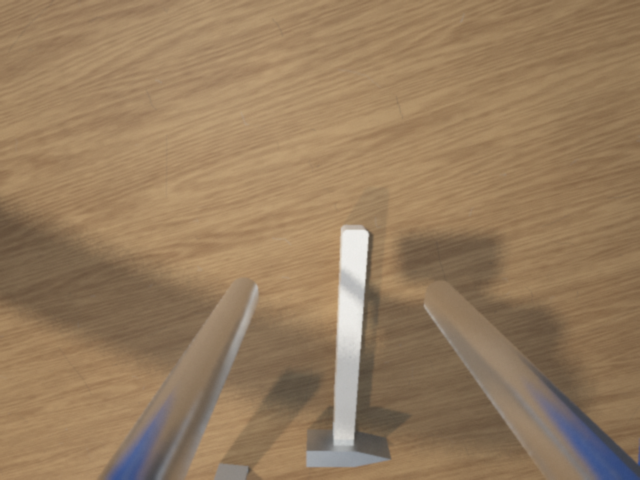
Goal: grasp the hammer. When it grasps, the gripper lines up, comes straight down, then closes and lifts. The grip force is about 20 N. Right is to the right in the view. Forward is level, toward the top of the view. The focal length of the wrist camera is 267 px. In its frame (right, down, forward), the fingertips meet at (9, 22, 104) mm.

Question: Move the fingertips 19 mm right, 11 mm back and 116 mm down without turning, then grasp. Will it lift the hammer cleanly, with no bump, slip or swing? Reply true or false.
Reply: false

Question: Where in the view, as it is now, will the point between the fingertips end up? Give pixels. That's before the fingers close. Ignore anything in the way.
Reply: (353, 237)

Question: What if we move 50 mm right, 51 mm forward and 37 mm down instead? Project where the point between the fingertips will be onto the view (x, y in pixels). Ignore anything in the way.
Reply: (444, 159)
